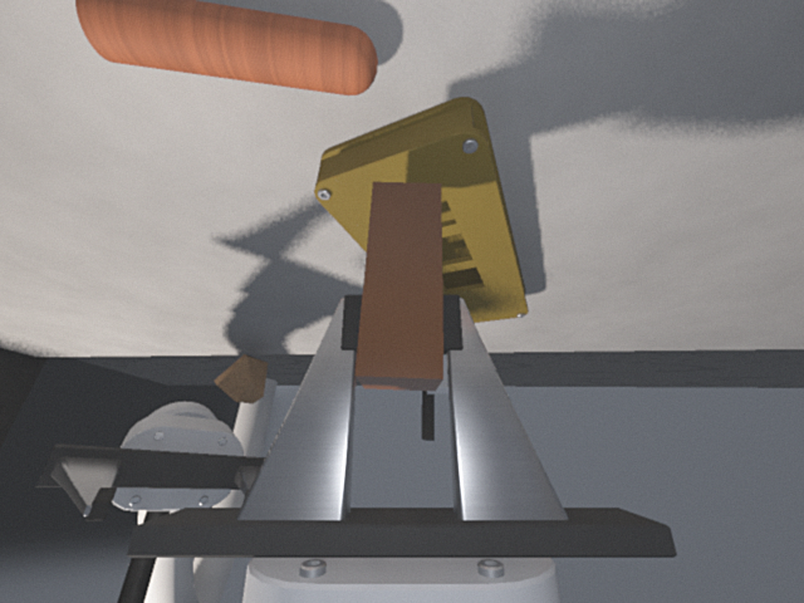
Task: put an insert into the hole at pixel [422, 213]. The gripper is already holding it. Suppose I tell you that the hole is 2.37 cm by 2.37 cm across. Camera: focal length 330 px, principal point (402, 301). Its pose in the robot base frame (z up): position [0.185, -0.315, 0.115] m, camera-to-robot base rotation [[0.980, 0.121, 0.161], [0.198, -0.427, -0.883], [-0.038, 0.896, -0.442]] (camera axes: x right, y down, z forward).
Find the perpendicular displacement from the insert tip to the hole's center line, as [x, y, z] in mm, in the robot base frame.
[10.6, -19.9, 0.0]
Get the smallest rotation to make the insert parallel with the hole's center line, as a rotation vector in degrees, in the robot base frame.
[-3, -1, 0]
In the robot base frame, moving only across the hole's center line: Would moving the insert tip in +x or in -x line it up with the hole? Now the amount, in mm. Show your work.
Move right ≈ 6.1 mm, along [0.98, 0.22, 0.00]
Move away from the camera ≈ 21.8 mm, along [0.22, -0.98, 0.00]
x: 6.1 × 0.98 + 21.8 × 0.22 = 10.8 mm
So: +x, 10.8 mm
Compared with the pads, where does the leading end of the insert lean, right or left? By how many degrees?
right, 2°
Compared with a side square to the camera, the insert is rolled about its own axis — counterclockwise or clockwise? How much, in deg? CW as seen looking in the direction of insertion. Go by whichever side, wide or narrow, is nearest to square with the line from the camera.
counterclockwise, 1°
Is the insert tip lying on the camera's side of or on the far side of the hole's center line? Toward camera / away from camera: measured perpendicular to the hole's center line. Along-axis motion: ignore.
camera's side
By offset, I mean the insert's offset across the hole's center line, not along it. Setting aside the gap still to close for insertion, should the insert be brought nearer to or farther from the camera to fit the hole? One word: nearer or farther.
farther
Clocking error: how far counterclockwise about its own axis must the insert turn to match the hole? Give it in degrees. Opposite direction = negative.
24
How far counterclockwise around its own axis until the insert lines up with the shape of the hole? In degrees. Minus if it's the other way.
24
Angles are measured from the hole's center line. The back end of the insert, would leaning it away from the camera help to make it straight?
No
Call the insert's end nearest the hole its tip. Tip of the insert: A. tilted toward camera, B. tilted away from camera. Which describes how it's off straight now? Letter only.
A
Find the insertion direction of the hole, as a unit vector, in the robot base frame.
[0.00, 0.00, -1.00]
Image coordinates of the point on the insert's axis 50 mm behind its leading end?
(401, 345)
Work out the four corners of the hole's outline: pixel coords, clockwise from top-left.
(384, 202), (440, 185), (457, 223), (407, 235)
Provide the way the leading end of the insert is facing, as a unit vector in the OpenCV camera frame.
[0.04, -0.92, 0.39]
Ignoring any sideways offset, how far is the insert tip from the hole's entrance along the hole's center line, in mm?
15.5 mm
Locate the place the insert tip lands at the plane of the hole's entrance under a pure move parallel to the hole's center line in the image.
(407, 172)
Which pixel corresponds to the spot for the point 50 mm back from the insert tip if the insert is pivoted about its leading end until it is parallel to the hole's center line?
(400, 342)
